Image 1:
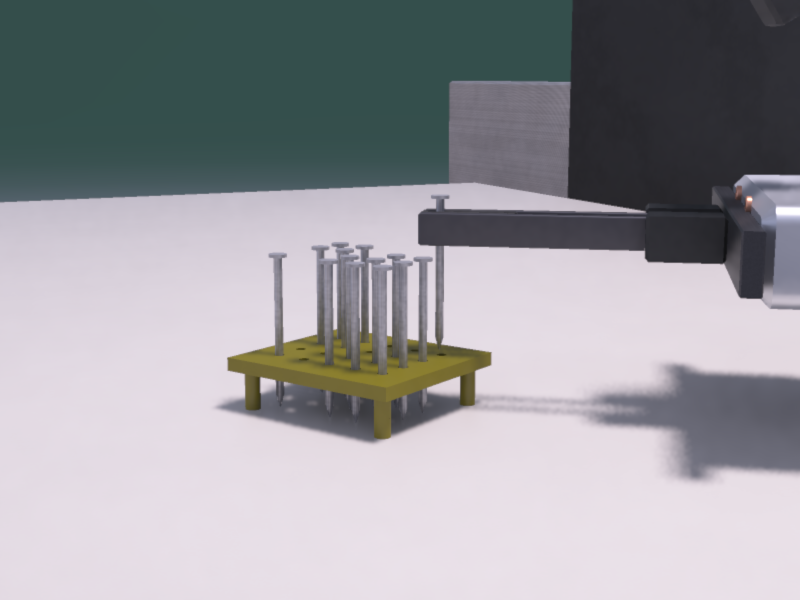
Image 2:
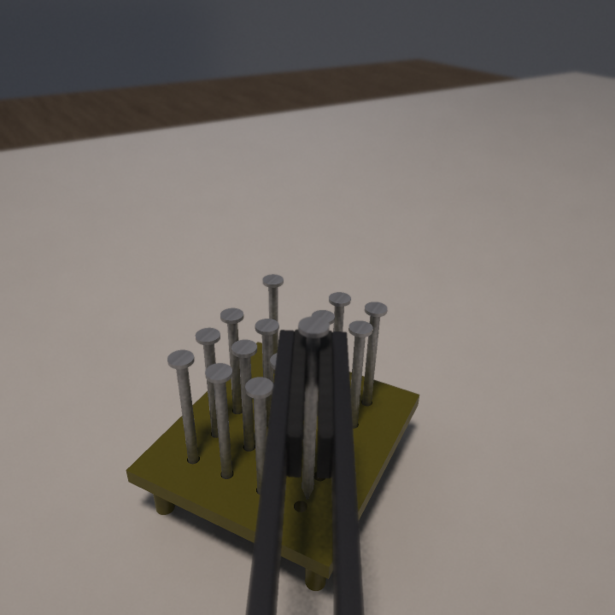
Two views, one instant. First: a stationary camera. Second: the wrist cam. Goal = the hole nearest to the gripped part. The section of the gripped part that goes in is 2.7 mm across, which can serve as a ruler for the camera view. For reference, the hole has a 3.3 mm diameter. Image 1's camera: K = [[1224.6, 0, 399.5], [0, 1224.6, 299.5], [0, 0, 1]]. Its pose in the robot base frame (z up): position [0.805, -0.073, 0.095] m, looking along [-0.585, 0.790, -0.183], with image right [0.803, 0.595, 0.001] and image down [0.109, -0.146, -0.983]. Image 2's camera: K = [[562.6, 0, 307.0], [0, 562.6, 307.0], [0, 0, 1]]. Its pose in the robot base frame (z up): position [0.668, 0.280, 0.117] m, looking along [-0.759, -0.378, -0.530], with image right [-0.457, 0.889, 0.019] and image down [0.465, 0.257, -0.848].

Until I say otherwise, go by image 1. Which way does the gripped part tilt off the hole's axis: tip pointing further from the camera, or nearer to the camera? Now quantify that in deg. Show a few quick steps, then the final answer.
Tip at (439, 349)
30 mm back along its center line: (439, 256)
If it were straight, that would be at (439, 256)
The difference has a component of 0.1 px further from the camera
At about 0.47 px/mm, that's 0.1 / 0.47 = 0.2 mm
Its back end leans asin(0.2 / 30) = 0° that way
Answer: 0°
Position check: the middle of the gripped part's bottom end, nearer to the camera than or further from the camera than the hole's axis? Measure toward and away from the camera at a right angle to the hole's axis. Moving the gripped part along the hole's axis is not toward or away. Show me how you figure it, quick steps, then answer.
Image 1: tip at (439, 349), hole at (441, 354)
Image 2: tip at (307, 499), hole at (300, 506)
Let g be the gap along the axis, d the offset away from image 1's camera, and s the offset to the right in image 1
s ≈ -0.8 mm
In image 1 it looks 1.7 mm out along the axis: 0.97 g + 0.23 d = 1.7
In image 2 it looks 1.6 mm across the axis (right is positive): 0.99 d + 0.13 s = 1.6
Solving: g = 1.3 mm, d = 1.7 mm
Answer: further
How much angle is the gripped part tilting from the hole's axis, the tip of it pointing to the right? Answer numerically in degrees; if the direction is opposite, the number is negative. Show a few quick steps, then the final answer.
Tip at (439, 349)
30 mm back along its center line: (439, 256)
If it were straight, that would be at (439, 256)
The difference has a component of 0.0 px to the left
At about 3.18 px/mm, that's 0.0 / 3.18 = 0.0 mm
Its back end leans asin(0.0 / 30) = 0° that way
Answer: 0
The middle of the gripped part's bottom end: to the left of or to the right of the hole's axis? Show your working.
Tip at (439, 349), hole at (441, 354)
Gap along the axis ≈ 1.3 mm
Pushed straight in, it lands at (439, 353)
Its miss has a component of 2.5 px to the left
Scale that way ≈ 3.14 px/mm
Offset = 2.5 / 3.14 = 0.8 mm
Answer: left
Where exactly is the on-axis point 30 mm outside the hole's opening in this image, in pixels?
(442, 261)
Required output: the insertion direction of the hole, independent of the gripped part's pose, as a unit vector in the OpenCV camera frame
[0.00, 0.98, 0.18]
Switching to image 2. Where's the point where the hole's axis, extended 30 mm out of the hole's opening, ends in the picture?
(302, 410)
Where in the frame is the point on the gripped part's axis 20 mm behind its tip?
(309, 437)
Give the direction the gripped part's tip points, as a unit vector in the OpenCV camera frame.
[-0.03, 0.85, 0.53]
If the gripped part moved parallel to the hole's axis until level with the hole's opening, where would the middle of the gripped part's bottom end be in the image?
(307, 503)
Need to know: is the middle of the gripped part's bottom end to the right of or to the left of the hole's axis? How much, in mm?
1.5 mm right
